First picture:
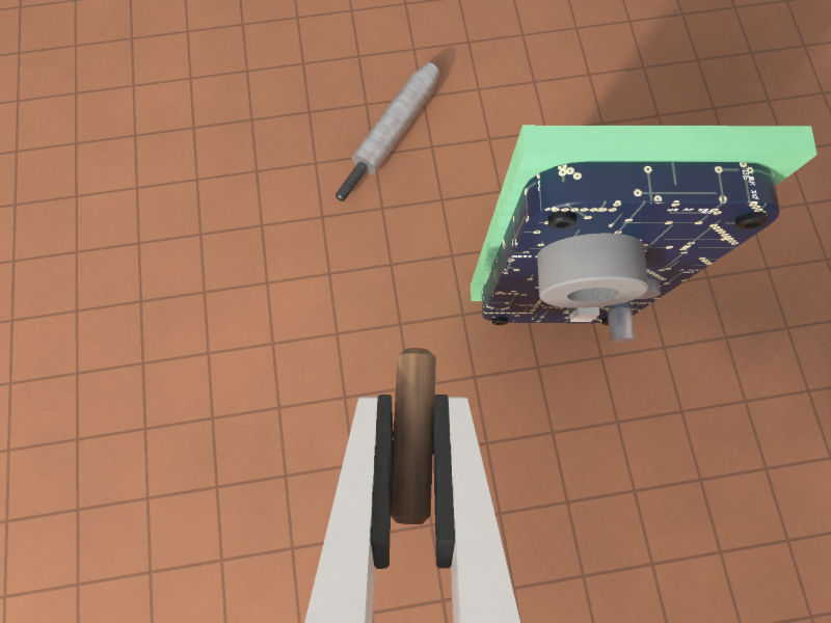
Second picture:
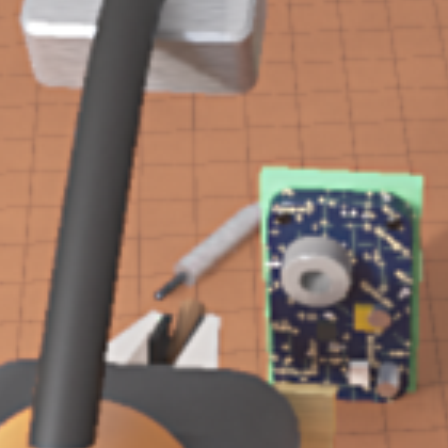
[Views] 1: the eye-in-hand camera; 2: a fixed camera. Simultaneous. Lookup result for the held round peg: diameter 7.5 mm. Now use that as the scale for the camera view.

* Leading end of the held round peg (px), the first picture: (417, 350)
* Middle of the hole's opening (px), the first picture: (592, 294)
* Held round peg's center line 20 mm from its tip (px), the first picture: (412, 457)
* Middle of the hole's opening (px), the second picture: (315, 281)
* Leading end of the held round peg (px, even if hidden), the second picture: (194, 305)
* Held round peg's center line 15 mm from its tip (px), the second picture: (184, 341)
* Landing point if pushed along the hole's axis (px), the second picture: (199, 280)
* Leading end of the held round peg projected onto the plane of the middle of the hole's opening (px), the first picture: (417, 297)

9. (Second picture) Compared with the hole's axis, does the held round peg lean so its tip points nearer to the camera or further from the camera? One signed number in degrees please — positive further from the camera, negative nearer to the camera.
-1

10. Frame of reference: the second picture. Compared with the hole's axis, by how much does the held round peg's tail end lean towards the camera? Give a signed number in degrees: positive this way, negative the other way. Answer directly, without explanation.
-1

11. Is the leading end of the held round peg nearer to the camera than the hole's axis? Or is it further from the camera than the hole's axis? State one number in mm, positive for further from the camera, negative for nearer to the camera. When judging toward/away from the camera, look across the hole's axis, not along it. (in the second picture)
7.4

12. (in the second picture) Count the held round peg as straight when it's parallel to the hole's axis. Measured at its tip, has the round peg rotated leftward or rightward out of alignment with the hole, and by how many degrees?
Rightward, 3°

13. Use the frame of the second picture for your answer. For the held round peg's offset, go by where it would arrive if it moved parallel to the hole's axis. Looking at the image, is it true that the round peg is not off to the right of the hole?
Yes

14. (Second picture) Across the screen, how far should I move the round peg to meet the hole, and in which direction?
33.2 mm to the right

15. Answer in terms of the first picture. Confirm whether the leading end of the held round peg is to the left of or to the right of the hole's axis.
Left

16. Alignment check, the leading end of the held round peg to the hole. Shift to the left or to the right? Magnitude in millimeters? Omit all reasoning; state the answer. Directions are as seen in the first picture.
33.9 mm right
